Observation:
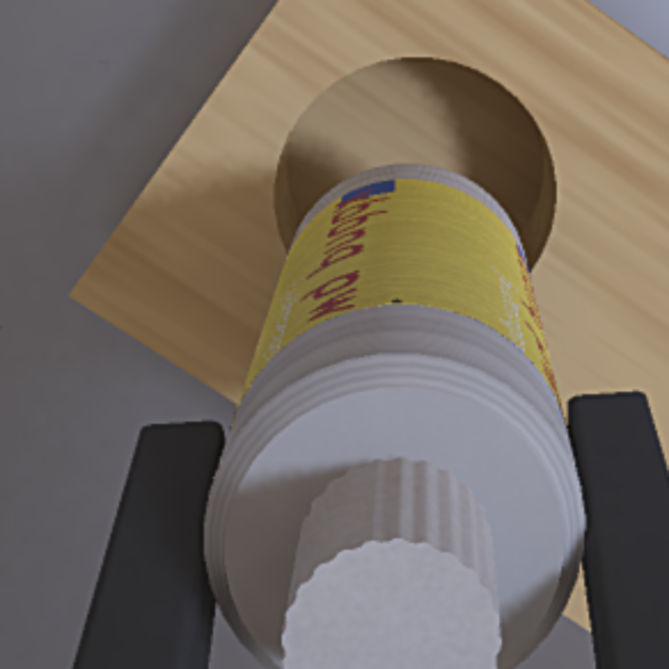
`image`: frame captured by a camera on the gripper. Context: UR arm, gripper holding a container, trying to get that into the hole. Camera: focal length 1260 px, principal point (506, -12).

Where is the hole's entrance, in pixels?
(416, 196)
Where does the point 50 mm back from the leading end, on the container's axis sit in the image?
(399, 459)
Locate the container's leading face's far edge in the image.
(405, 375)
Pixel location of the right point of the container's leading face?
(510, 275)
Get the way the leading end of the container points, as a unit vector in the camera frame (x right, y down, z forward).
[-0.06, -0.12, 0.99]
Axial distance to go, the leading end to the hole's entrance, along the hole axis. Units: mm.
7 mm
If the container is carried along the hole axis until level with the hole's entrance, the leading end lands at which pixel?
(407, 259)
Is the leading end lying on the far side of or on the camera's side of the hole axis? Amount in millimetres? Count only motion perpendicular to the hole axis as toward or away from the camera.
Far side, 9 mm
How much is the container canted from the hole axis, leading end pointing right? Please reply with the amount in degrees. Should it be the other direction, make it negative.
0
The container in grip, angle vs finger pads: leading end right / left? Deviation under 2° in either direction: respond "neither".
neither
